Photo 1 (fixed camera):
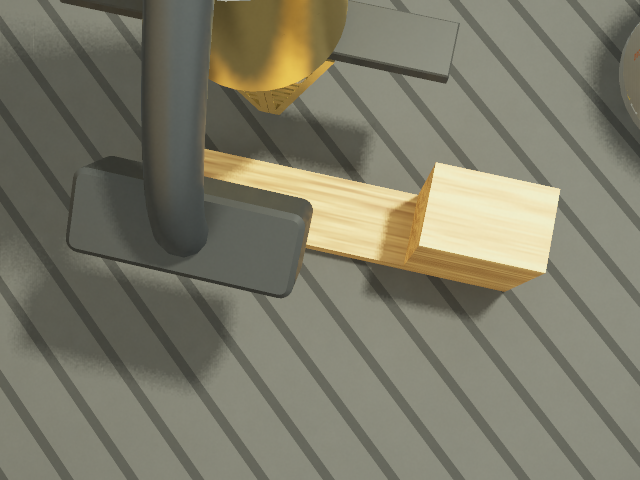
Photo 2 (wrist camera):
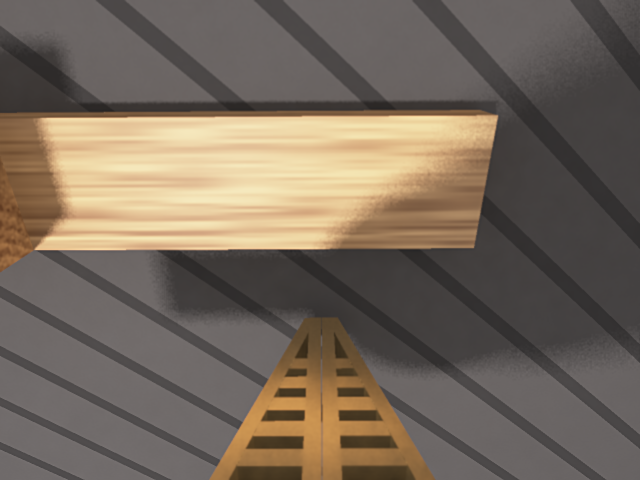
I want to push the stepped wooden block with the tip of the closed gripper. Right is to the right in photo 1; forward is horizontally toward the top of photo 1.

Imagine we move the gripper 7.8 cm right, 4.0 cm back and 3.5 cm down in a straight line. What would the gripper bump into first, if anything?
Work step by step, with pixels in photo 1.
Path of the gripper's tip: (272, 99) to (450, 212)
Height above the table: 0.7 cm to -2.8 cm
After 1.9 cm, a finger hits the table at (301, 136).
Answer: The table
